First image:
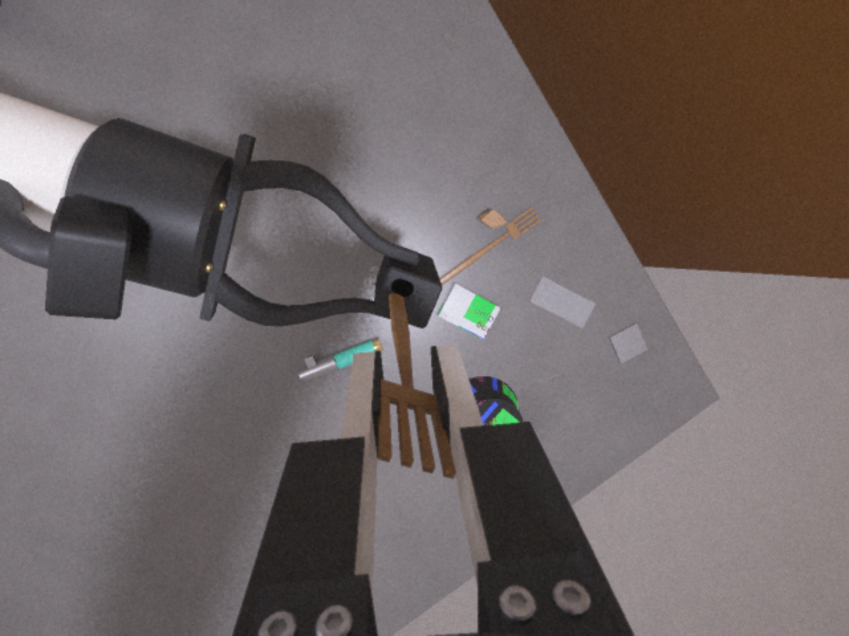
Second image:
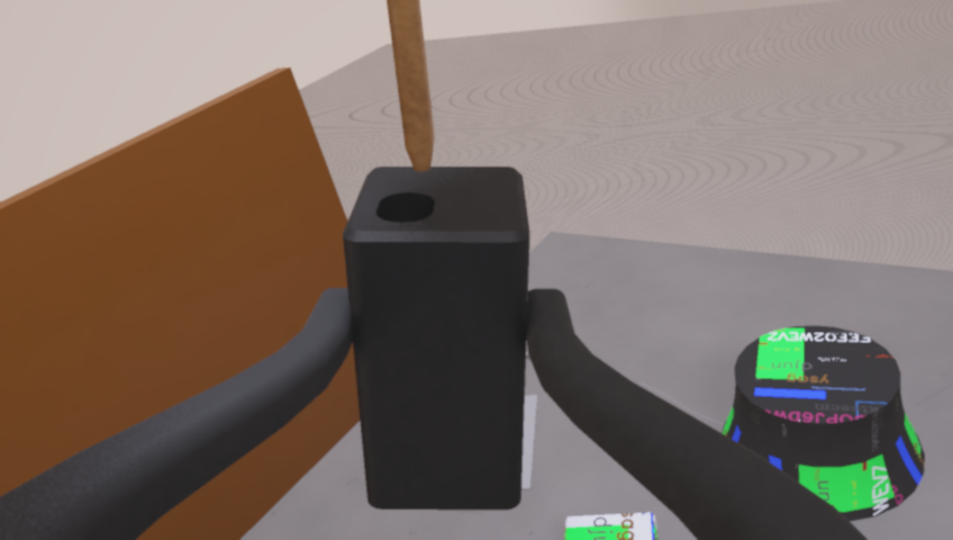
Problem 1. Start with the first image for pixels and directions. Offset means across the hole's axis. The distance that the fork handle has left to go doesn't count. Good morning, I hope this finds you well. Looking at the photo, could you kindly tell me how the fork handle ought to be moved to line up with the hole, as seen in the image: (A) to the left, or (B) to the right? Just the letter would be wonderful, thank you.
B
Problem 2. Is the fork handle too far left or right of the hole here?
left
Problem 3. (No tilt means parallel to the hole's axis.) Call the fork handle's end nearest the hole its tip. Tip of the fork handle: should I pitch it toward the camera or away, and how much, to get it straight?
Toward, 4°
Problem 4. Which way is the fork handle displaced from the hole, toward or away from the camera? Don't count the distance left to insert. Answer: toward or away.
away
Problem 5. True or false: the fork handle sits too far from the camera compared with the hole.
True
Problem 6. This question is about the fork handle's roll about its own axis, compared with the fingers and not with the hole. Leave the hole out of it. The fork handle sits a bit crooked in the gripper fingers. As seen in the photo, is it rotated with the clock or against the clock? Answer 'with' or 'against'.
with
